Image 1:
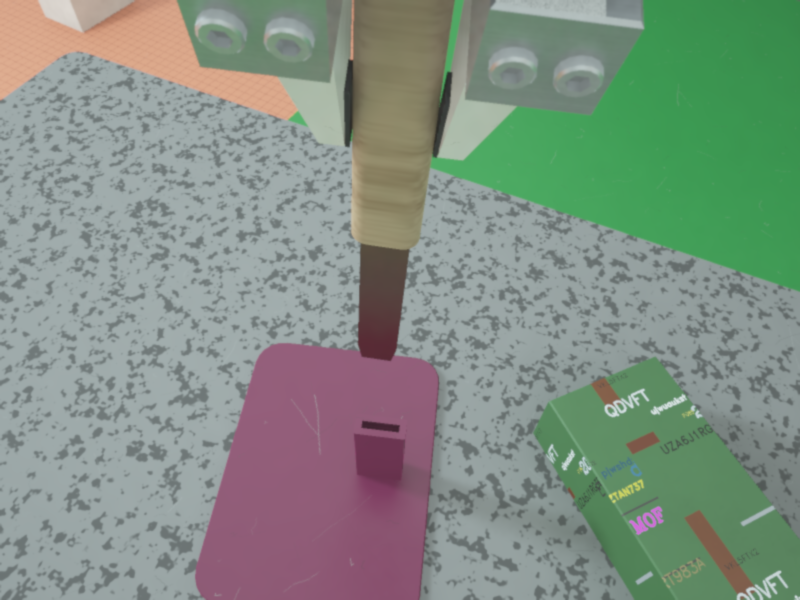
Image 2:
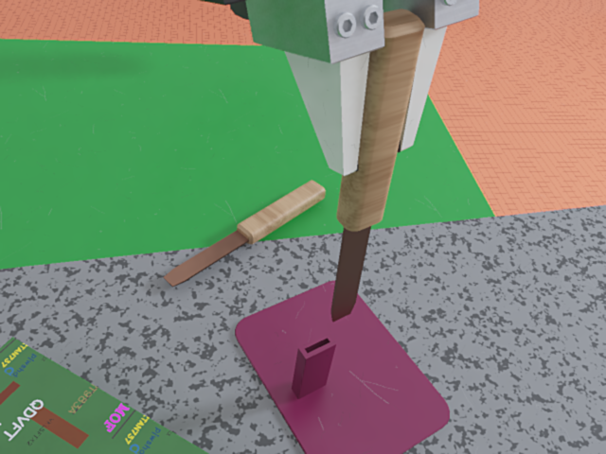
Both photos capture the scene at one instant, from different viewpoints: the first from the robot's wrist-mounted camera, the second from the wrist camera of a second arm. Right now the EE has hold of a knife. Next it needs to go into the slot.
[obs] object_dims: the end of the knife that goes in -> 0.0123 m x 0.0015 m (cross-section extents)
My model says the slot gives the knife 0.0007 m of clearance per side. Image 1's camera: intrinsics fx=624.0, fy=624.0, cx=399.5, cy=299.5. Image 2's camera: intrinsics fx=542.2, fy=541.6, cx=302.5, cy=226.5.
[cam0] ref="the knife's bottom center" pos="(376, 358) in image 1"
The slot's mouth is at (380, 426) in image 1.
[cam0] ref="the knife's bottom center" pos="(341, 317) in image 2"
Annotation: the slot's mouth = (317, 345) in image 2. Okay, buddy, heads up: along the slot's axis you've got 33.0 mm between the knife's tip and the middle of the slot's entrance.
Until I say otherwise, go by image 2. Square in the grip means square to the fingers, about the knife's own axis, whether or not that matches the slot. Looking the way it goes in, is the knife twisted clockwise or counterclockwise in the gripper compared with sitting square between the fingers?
It's twisted clockwise in the gripper.

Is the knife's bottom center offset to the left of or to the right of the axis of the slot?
right

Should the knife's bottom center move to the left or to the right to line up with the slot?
left

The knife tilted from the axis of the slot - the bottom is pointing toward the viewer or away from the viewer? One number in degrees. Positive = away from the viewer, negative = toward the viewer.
1

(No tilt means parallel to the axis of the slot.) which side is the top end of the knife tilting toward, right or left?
left

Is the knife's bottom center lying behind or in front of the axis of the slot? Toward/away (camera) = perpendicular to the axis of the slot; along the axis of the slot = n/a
in front

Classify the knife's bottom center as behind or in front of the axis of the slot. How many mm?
in front, 4.3 mm

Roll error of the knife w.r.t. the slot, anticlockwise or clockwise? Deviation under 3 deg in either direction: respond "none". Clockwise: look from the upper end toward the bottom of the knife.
none

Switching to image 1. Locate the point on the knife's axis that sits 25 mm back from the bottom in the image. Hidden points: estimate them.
(379, 315)

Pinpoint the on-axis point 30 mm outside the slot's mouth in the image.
(381, 387)

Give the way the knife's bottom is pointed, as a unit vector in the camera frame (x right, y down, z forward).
[-0.07, 0.57, 0.82]

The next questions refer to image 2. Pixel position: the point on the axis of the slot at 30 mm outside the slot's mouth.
(325, 309)

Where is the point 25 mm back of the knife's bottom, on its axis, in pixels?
(347, 282)

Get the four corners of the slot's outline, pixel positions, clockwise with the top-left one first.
(304, 348), (327, 337), (330, 342), (307, 353)

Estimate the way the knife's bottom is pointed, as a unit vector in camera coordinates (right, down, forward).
[-0.05, 0.70, 0.71]

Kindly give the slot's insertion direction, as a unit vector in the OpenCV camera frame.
[-0.10, 0.70, 0.70]

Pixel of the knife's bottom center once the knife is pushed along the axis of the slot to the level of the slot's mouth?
(331, 356)

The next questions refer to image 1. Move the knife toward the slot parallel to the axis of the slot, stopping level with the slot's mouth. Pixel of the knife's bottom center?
(376, 403)
